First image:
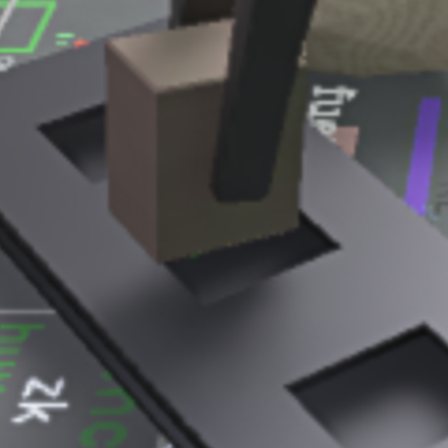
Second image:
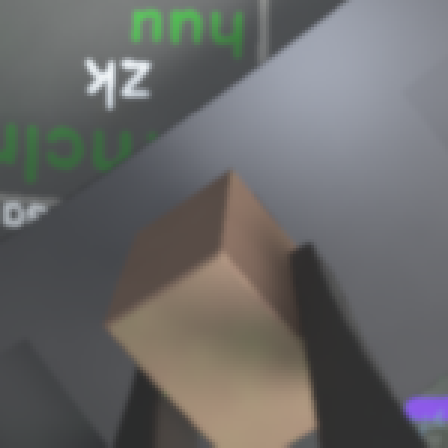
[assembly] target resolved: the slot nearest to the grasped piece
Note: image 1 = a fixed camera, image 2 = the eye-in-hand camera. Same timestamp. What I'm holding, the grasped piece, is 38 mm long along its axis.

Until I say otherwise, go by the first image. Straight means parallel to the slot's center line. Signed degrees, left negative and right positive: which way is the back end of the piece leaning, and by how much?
+11°
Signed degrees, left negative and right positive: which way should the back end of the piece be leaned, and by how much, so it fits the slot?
-11°
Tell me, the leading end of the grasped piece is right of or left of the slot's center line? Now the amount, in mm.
Left, 8 mm
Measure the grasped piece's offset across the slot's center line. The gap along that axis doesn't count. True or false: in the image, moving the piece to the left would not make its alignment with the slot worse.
False
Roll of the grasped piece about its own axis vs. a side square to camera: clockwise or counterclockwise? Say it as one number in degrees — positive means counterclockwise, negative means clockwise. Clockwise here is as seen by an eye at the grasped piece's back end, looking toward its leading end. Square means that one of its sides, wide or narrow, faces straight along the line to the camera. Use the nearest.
29
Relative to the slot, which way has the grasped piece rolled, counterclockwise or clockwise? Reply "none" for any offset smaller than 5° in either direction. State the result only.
none
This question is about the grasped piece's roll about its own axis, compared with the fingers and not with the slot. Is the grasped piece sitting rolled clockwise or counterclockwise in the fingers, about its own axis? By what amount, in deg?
Counterclockwise, 7°
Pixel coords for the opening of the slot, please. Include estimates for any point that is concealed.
(250, 252)
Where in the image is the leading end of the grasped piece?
(204, 221)
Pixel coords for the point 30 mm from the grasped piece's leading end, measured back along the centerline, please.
(207, 89)
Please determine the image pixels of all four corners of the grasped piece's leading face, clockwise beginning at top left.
(112, 213), (247, 182), (294, 229), (157, 264)
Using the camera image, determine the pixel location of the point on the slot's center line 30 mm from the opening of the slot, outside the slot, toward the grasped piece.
(225, 126)
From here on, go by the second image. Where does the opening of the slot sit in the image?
(258, 291)
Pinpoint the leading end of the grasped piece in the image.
(239, 265)
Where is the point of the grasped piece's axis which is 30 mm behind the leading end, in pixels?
(232, 342)
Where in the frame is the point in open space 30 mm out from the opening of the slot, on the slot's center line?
(247, 336)
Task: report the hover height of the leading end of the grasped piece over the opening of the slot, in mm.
10 mm
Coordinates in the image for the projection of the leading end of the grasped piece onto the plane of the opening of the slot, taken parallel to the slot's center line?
(242, 254)
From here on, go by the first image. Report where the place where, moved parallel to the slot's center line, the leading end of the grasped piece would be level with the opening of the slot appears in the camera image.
(212, 260)
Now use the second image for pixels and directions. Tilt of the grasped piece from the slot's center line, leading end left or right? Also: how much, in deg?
Left, 2°
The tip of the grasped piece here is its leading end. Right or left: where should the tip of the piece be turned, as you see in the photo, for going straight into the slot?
right
